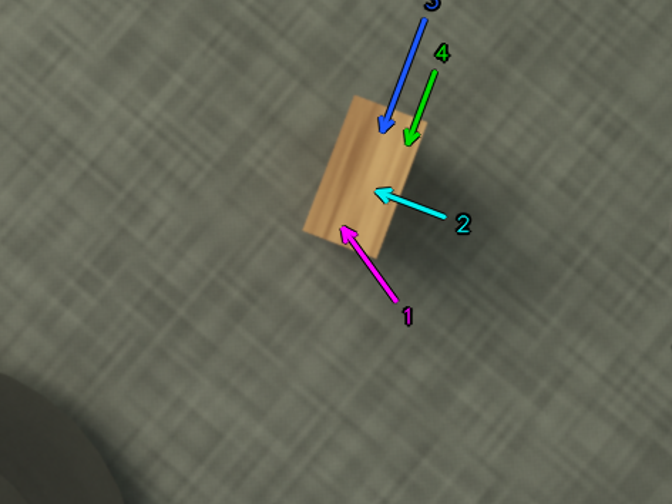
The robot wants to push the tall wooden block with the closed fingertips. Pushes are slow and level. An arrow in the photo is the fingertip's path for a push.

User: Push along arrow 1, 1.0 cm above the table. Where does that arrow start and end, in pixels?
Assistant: From (395, 300) to (343, 228)

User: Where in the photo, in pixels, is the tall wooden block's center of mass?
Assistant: (363, 182)

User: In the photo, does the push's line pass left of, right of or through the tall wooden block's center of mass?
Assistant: Left of it

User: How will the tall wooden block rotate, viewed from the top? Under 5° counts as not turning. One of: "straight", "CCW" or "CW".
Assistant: CW
